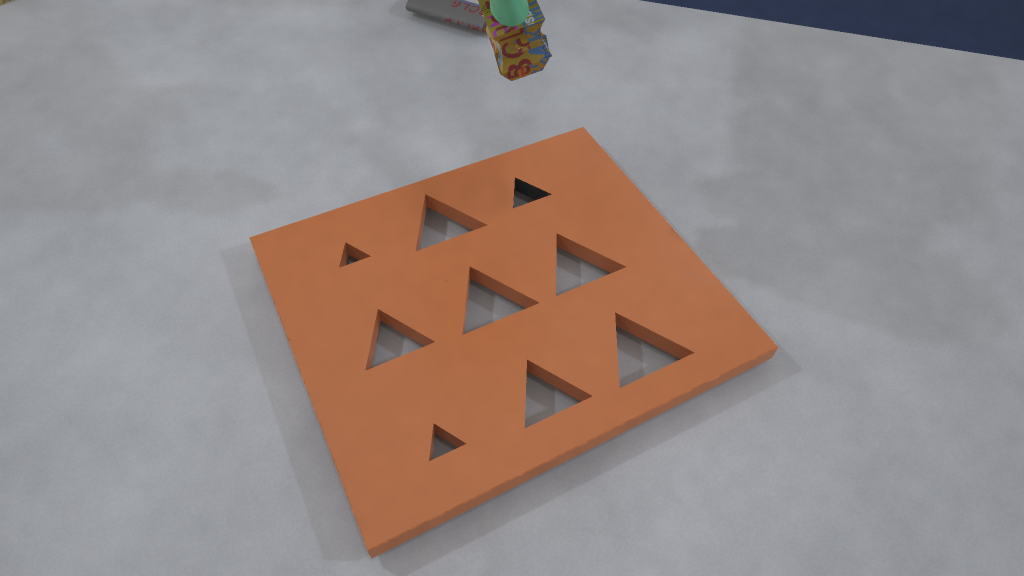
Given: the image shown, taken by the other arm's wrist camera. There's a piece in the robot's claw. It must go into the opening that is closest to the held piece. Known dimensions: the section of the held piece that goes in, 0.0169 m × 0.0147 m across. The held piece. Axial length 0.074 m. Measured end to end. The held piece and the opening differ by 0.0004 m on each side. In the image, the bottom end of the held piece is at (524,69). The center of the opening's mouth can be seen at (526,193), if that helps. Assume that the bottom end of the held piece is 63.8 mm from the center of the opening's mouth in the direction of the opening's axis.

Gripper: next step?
Tilt the piece's upper end 13° right and 8° away from the camera, pivoting on its bottom. Roll it 13° counterclockwise, as seen from its upper end. Move the piece 3.1 mm right and 7.4 mm away from the camera. Then guide it straight in.
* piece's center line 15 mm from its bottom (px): (515,32)
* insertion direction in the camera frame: [-0.02, 0.60, 0.80]
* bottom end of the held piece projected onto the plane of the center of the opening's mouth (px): (518,205)
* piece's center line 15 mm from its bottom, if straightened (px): (526,28)
